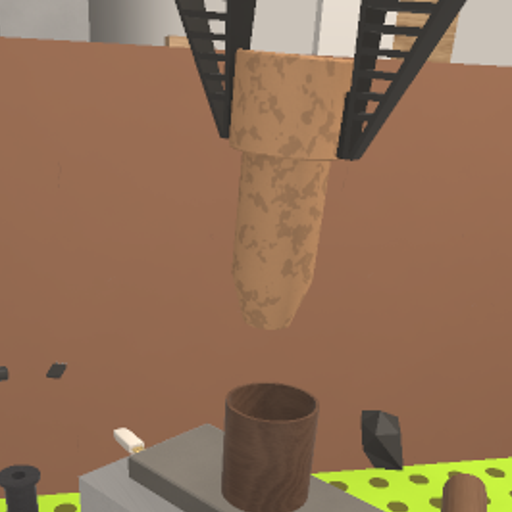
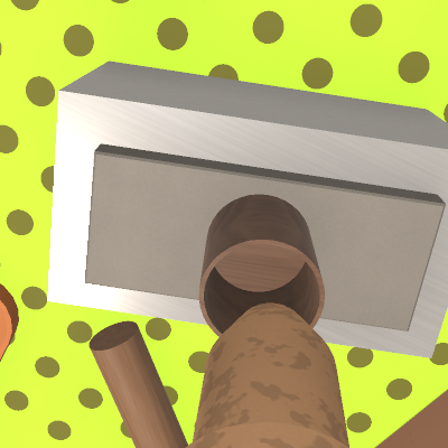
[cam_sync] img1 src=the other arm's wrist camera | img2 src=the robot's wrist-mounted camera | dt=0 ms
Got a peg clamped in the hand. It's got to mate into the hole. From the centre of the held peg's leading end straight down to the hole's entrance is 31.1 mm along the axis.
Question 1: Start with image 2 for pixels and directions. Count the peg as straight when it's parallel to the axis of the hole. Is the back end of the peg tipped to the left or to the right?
left
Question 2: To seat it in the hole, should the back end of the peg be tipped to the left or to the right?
right
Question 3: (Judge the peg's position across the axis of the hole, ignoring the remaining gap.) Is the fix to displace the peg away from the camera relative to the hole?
Yes
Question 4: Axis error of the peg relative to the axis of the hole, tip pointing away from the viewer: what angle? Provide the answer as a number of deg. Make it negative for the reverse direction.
0
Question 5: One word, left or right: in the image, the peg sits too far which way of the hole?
right
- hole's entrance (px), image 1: (272, 401)
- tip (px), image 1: (266, 321)
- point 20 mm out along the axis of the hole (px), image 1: (277, 348)
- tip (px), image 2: (270, 334)
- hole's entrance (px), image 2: (261, 297)
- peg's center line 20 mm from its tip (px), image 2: (270, 388)
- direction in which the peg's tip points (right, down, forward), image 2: [0.09, -0.37, 0.92]
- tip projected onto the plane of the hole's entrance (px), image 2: (266, 274)
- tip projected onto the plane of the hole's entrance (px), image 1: (259, 406)
